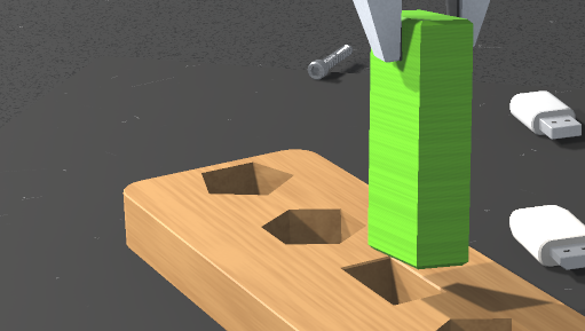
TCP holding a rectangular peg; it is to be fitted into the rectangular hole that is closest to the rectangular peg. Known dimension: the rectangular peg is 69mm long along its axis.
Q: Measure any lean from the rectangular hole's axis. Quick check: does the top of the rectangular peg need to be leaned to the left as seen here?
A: Yes.

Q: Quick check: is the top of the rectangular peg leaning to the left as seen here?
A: No.

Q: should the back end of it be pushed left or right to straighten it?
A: left

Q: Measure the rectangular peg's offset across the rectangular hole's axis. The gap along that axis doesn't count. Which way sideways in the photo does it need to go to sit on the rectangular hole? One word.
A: left

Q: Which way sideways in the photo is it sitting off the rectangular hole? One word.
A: right

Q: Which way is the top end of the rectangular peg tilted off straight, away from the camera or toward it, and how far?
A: Away from the camera, 10 degrees

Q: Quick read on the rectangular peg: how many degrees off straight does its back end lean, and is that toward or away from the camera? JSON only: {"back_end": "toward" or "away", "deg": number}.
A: {"back_end": "away", "deg": 10}

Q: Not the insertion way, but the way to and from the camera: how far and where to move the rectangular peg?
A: 11.1 mm farther from the camera

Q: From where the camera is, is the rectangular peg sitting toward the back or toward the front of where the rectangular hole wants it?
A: front

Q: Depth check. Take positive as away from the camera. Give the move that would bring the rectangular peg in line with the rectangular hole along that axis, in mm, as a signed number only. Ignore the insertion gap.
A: +11.1
